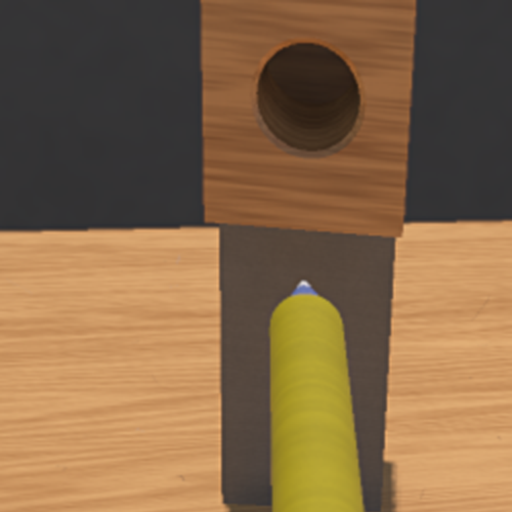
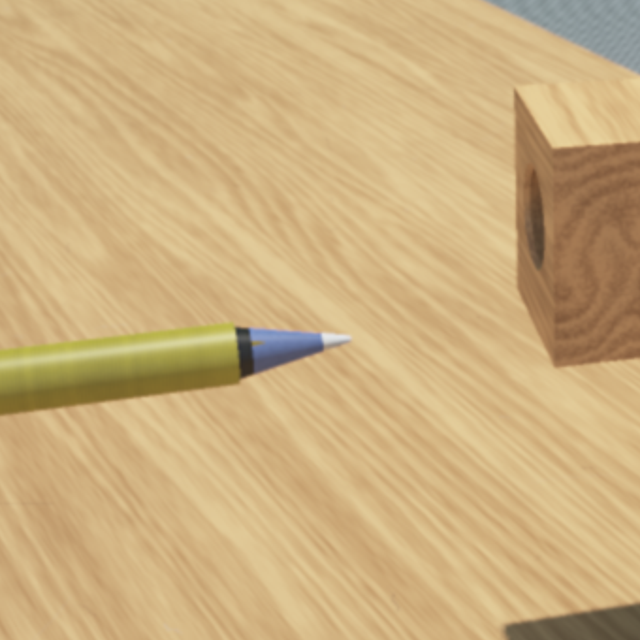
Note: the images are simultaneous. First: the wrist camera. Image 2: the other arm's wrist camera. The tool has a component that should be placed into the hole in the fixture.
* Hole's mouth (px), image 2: (533, 216)
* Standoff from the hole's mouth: 29.8 mm
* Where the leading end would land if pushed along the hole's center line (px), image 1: (308, 220)
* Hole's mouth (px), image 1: (308, 99)
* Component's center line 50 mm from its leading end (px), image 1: (312, 429)
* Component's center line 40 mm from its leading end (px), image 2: (81, 372)
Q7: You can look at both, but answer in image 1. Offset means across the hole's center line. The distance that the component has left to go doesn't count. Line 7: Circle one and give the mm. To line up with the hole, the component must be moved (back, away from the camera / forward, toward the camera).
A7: Forward, toward the camera, 18.1 mm
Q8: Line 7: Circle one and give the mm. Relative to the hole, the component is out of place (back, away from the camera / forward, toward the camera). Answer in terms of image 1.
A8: Back, away from the camera, 18.1 mm
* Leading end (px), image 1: (303, 284)
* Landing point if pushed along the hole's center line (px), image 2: (535, 319)
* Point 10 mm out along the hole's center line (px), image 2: (471, 222)
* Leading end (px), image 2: (350, 339)
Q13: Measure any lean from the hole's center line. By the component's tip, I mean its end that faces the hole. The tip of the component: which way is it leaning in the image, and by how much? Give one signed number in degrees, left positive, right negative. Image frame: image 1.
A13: 3°
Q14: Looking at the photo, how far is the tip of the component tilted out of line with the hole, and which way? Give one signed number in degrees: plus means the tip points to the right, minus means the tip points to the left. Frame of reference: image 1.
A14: -3°
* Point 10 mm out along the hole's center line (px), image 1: (306, 116)
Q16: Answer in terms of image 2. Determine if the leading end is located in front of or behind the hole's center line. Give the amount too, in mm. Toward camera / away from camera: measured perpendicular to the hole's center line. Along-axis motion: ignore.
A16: Behind, 7.0 mm
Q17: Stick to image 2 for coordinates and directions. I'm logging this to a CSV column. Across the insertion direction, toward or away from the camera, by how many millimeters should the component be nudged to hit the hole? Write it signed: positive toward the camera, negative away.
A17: 7.0
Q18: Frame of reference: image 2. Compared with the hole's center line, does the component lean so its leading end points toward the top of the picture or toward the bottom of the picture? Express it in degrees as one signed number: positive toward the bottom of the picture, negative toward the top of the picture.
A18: -1
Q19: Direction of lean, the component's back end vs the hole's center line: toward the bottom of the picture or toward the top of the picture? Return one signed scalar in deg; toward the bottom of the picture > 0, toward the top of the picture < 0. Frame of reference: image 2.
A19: 1
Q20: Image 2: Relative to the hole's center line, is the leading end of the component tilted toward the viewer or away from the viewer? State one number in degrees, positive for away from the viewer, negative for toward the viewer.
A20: 2
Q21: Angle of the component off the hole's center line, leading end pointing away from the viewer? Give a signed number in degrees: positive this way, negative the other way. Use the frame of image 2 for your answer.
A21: 2
